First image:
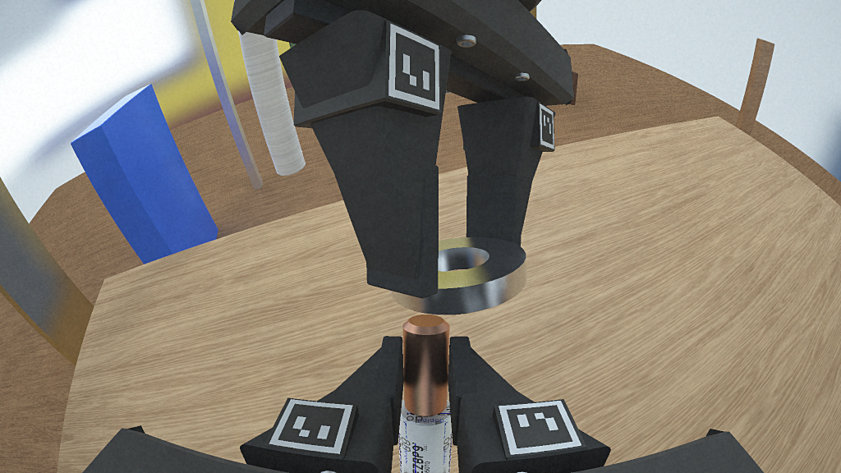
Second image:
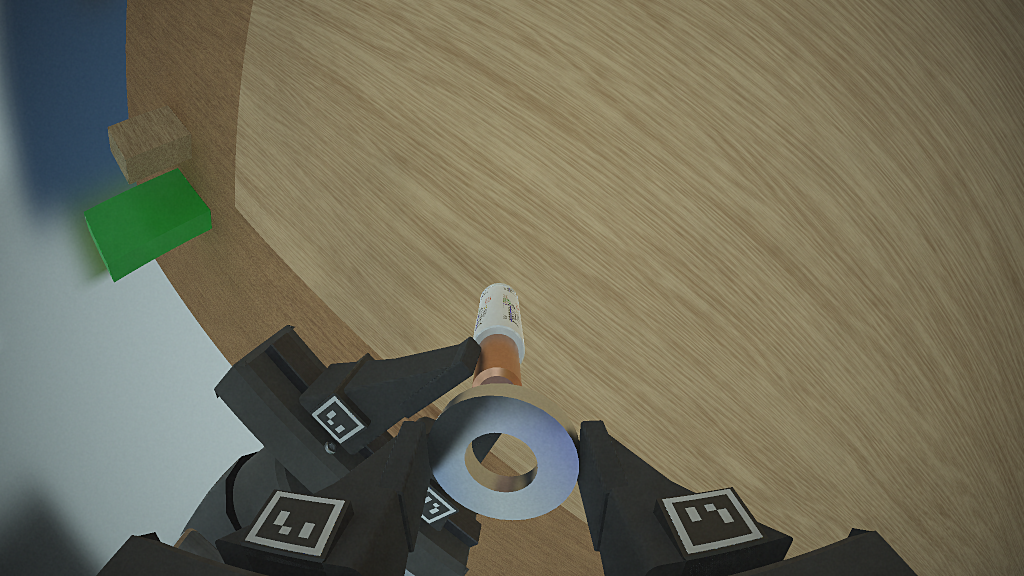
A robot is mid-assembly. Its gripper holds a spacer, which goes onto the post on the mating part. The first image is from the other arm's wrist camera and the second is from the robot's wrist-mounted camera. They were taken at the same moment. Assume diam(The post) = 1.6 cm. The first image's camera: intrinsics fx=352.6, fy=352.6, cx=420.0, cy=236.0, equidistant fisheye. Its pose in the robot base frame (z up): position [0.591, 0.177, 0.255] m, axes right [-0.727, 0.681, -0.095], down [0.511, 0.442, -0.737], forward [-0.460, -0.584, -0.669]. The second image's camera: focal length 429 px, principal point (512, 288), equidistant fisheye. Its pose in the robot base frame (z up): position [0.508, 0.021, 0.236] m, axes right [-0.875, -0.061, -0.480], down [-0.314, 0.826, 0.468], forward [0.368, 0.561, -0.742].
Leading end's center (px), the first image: (458, 281)
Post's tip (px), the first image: (426, 320)
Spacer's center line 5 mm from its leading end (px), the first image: (456, 267)
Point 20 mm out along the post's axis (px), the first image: (426, 263)
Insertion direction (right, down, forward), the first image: [0.00, 0.99, 0.13]
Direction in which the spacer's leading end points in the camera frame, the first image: [0.13, 0.95, 0.27]
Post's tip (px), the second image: (497, 393)
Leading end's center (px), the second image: (506, 448)
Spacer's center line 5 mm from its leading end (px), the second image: (502, 458)
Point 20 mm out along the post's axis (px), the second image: (496, 426)
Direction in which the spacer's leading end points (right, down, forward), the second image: [0.18, -0.21, 0.96]
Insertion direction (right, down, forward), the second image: [-0.02, -0.22, 0.97]
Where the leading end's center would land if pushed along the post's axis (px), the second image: (505, 423)
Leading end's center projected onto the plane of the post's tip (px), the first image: (457, 325)

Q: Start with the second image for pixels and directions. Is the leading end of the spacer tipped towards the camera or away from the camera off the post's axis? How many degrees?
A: 0.3° away

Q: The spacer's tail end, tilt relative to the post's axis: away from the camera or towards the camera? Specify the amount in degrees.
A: 0.3° towards

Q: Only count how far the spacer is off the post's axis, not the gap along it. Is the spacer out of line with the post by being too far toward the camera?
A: No

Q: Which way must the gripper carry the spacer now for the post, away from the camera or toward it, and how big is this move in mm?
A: Toward the camera, 10.9 mm.

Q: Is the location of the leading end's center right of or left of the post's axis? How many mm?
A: 2.7 mm right

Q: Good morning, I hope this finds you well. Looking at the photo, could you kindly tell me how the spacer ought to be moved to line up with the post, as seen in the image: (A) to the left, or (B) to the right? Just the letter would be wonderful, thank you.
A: A

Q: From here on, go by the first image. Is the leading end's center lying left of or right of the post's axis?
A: Right
